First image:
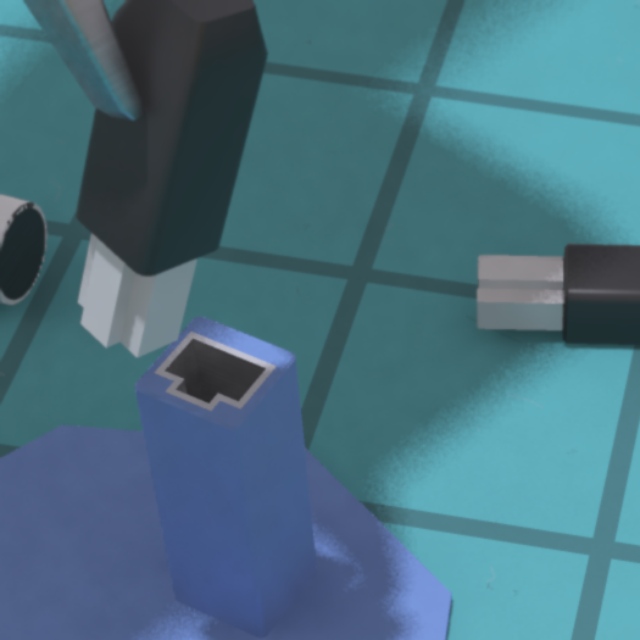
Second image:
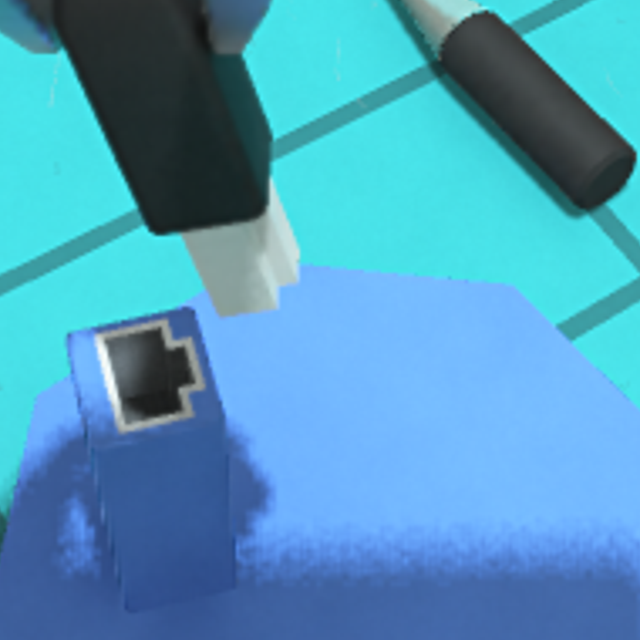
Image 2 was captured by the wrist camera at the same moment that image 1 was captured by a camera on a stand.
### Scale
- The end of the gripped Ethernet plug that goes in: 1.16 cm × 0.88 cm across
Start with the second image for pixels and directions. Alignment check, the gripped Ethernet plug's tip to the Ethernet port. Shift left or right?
left

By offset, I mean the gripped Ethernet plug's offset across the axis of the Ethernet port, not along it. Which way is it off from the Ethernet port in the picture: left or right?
Right

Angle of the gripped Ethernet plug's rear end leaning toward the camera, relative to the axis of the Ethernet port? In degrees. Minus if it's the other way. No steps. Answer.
-10

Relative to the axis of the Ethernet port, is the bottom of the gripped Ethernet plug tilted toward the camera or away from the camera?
toward

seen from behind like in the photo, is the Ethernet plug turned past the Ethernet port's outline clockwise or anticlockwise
clockwise

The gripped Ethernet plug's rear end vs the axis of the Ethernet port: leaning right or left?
left

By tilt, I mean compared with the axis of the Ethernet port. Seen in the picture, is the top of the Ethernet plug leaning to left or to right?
left
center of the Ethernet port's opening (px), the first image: (215, 369)
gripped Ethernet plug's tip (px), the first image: (127, 322)
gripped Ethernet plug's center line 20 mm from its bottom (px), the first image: (154, 201)
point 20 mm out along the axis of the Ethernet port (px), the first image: (200, 265)
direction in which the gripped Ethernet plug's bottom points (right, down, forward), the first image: [-0.31, 0.69, 0.65]
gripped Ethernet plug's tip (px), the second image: (250, 275)
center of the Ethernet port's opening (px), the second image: (143, 375)
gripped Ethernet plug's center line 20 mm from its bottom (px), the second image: (197, 150)
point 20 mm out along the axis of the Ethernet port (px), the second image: (130, 283)
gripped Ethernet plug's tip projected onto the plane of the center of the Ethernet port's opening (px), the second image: (255, 367)
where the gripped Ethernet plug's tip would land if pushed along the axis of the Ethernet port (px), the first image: (146, 426)

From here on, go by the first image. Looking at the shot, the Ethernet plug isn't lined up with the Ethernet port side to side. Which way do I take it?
Right

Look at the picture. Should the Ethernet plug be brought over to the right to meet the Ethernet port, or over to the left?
right
